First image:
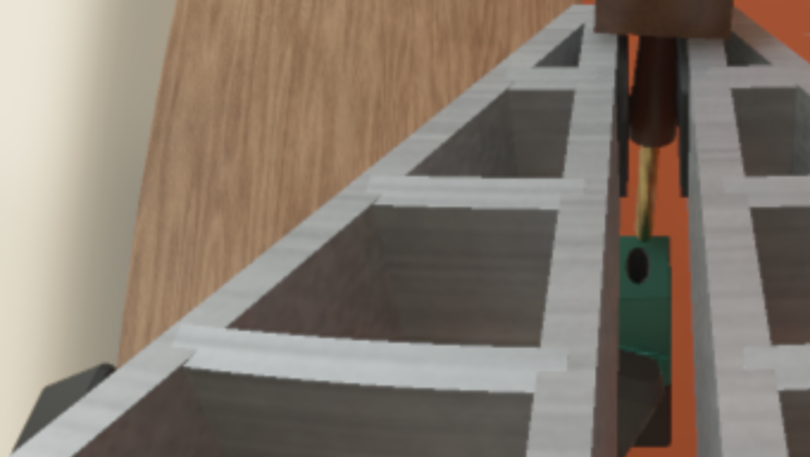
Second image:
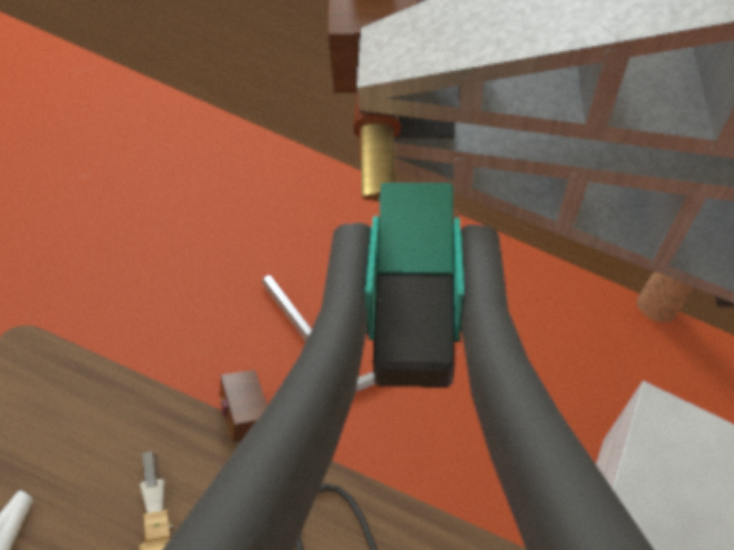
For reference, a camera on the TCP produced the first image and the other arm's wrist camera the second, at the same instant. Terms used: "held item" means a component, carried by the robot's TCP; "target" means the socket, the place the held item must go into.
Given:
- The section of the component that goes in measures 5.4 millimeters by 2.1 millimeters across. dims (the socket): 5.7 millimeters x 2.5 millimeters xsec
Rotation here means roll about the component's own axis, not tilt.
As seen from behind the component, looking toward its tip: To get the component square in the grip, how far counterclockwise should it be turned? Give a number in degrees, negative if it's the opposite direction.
0
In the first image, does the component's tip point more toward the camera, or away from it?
Away
